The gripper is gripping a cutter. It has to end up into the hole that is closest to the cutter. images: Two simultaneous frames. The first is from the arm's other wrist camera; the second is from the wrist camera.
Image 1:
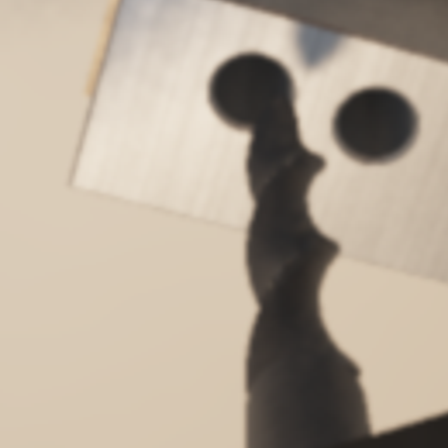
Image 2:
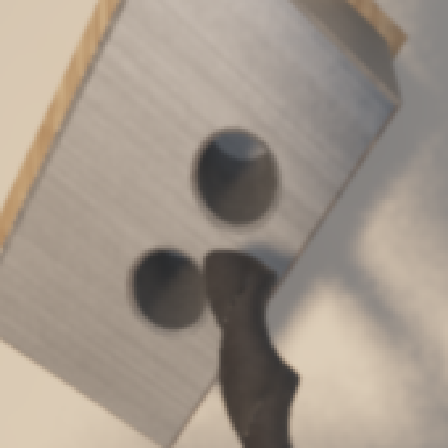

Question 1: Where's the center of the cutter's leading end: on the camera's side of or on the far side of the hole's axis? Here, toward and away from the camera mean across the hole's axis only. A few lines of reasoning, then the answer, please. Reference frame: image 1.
Image 1: leading end at (283, 131), hole at (251, 92)
Image 2: leading end at (239, 269), hole at (236, 182)
Let g be the gap along the axis, d the offset away from image 1's camera, and s the offset to the right in image 1
s ≈ 3.7 mm
In image 1 it looks 3.8 mm out along the axis: 0.43 g + 0.9 d - 0.02 s = 3.8
In image 2 it looks 1.1 mm across the axis (right is positive): -0.97 d - 0.25 s = 1.1
Solving: g = 13.4 mm, d = -2.1 mm
So: camera's side

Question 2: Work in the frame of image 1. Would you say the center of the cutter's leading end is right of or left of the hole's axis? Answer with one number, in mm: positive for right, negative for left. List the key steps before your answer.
Leading end at (283, 131), hole at (251, 92)
Gap along the axis ≈ 13.5 mm
Pushed straight in, it lands at (285, 77)
Its miss has a component of 32.5 px right
Scale that way ≈ 8.72 px/mm
Offset = 32.5 / 8.72 = 3.7 mm
So: 3.7

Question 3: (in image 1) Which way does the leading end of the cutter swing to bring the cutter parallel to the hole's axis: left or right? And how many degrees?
right, 2°

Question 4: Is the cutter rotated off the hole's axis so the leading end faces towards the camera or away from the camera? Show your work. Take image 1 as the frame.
If it were straight, the cutter would be seen about 27° from end-on
It's seen about 19° from end-on
Its tail end leans 27 - 19 = 8° towards the camera, so its leading end points away from the camera
So: away
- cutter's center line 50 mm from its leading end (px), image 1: (302, 369)
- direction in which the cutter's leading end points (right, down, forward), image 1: [-0.07, -0.21, 0.98]
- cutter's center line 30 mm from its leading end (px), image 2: (268, 423)
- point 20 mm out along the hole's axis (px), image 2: (230, 248)
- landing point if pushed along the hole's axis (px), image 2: (242, 224)

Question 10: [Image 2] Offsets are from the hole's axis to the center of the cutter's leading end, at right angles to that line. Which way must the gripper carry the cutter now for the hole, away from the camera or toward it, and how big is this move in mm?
Toward the camera, 4.2 mm.
